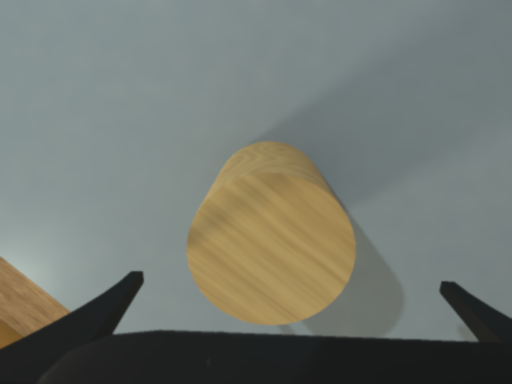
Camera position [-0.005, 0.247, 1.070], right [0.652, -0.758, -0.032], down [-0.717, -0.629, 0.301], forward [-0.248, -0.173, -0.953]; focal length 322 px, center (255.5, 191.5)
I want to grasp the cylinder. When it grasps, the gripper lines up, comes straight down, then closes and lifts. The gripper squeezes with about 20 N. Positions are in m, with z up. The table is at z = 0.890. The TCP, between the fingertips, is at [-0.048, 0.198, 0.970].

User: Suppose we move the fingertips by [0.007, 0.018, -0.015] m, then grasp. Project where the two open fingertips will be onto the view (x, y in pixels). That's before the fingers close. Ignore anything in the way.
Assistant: [129, 215] and [403, 223]

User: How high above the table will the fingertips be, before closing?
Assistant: 0.065 m

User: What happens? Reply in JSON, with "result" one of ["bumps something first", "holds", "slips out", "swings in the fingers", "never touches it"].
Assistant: {"result": "holds"}

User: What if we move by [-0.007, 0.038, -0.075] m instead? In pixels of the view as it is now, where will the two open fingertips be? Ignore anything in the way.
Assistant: [129, 171] and [315, 176]

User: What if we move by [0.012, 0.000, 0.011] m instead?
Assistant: [152, 271] and [488, 282]
